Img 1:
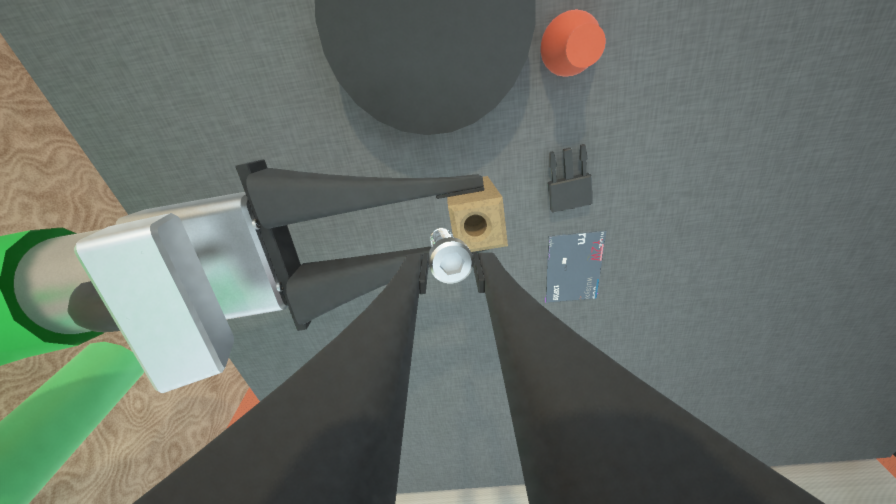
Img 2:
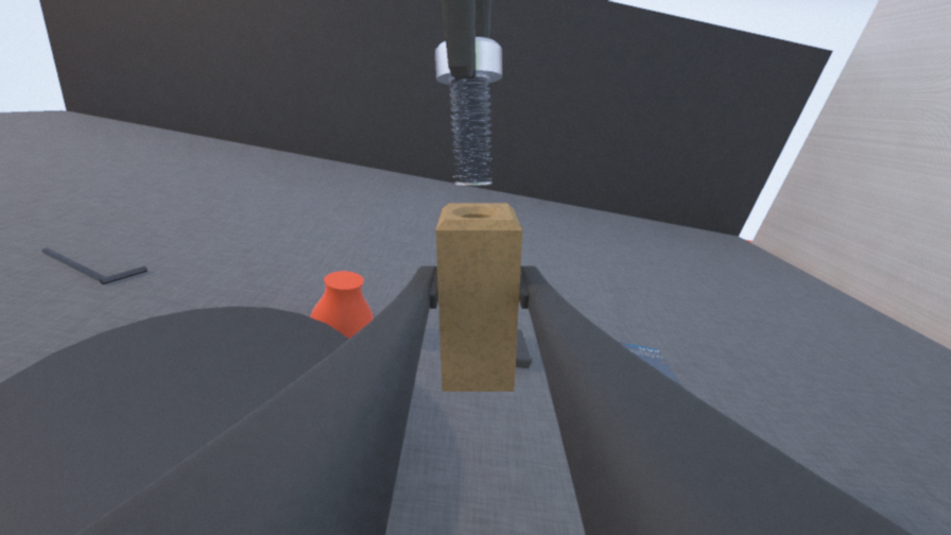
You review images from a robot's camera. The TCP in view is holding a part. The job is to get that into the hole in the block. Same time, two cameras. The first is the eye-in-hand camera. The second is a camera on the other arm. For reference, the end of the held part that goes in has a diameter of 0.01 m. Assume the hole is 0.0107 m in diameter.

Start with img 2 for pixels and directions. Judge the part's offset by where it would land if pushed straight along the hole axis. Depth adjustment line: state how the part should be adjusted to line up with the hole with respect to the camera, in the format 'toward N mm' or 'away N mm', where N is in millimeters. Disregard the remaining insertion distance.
away 15.7 mm
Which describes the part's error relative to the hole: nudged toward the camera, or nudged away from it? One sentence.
It's nudged toward the camera.
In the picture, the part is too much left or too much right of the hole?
Too much left
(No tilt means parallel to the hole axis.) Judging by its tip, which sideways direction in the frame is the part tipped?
Right
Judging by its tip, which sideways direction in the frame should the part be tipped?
Left
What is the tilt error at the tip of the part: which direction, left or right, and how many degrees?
Right, 2°
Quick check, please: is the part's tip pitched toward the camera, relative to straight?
Yes
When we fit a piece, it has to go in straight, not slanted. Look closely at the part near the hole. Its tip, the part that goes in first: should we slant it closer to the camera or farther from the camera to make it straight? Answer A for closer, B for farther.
B
